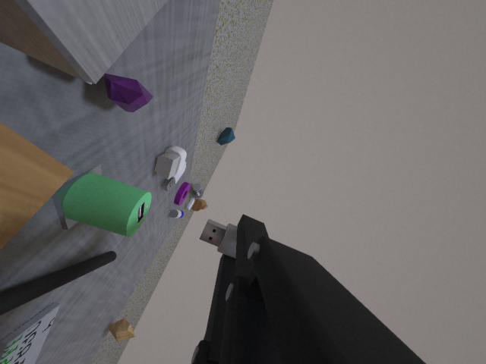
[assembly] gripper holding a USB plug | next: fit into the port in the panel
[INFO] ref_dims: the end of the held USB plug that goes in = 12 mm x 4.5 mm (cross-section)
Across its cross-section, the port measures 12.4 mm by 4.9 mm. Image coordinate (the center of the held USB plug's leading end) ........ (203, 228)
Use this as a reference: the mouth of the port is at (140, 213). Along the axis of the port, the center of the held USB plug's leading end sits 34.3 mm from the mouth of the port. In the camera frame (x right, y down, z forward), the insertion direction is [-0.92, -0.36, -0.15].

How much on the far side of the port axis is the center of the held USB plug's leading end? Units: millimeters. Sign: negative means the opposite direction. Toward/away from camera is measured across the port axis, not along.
2.1
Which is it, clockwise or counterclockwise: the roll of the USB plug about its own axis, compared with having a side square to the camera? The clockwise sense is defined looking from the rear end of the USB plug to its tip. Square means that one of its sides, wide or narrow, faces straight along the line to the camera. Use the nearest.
Counterclockwise
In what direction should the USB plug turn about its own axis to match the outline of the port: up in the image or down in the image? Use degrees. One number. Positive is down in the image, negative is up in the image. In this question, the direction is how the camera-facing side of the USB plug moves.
22
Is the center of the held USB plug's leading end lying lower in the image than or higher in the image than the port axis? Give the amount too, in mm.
2.6 mm higher
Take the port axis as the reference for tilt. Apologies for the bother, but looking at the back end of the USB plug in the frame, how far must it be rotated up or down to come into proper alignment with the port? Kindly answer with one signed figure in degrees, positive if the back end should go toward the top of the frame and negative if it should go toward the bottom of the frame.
+4°
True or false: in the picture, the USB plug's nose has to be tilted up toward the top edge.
False
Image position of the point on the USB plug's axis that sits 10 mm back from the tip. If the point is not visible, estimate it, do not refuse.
(219, 235)
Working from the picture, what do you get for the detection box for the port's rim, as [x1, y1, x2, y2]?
[137, 202, 144, 223]
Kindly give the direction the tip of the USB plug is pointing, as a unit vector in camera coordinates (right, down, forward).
[-0.90, -0.41, -0.10]
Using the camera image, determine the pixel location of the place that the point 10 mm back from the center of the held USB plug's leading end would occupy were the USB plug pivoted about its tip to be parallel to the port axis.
(220, 234)
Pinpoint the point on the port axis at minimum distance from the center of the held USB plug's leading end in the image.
(202, 233)
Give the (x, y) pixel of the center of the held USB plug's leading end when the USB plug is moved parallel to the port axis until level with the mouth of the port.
(144, 208)
